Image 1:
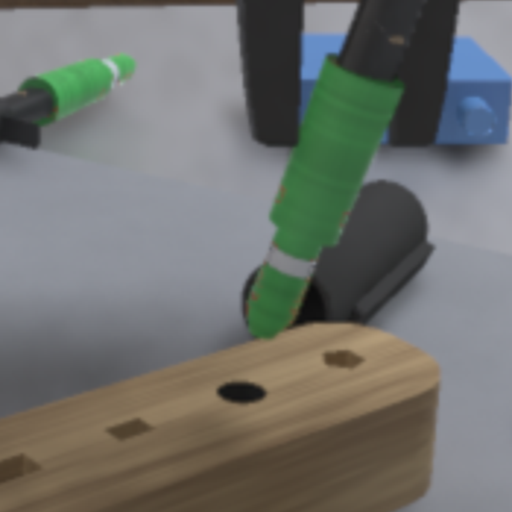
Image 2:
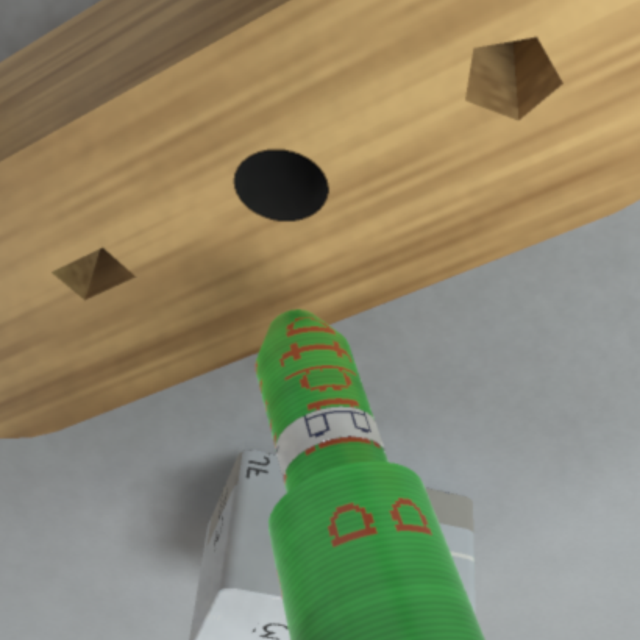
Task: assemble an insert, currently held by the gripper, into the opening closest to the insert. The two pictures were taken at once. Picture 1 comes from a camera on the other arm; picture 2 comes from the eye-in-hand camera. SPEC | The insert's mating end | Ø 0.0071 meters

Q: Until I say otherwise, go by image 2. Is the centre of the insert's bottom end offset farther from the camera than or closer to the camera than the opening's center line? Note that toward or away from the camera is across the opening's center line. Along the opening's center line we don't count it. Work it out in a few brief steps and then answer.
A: Image 2: tip at (293,326), opening at (281,186)
Image 1: tip at (261,333), opening at (241,392)
Let g be the gap along the axis, d the offset away from image 2's camera, and s the offset to the right in image 2
s ≈ 2.3 mm
In image 2 it looks 10.1 mm out along the axis: 0.67 g + 0.75 d - 0.02 s = 10.1
In image 1 it looks 8.2 mm out along the axis: 0.9 g - 0.43 d = 8.2
Solving: g = 10.9 mm, d = 3.8 mm
=> Farther
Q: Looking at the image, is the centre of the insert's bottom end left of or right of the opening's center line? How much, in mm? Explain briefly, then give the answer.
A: Tip at (293,326), opening at (281,186)
Gap along the axis ≈ 11.0 mm
Pushed straight in, it lands at (305,226)
Its miss has a component of 28.9 px right
Scale that way ≈ 12.57 px/mm
Offset = 28.9 / 12.57 = 2.3 mm
=> Right, 2.3 mm
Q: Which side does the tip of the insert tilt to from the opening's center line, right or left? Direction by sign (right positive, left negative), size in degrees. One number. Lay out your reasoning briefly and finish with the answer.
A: Tip at (293,326)
20 mm back along its center line: (360,554)
If it were straight, that would be at (265,565)
The difference has a component of 92.9 px right
At about 15.79 px/mm, that's 92.9 / 15.79 = 5.9 mm
Its tail end leans asin(5.9 / 20) = 17° that way, so its tip points left
=> -17
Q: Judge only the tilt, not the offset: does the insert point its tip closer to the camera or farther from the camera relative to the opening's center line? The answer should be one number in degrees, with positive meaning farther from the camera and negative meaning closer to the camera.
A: 3
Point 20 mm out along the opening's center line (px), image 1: (250,263)
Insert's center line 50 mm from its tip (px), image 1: (387,13)
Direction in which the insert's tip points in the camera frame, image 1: [-0.37, 0.92, 0.11]
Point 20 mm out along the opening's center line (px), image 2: (252,387)
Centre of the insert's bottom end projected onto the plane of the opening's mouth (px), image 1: (256,405)
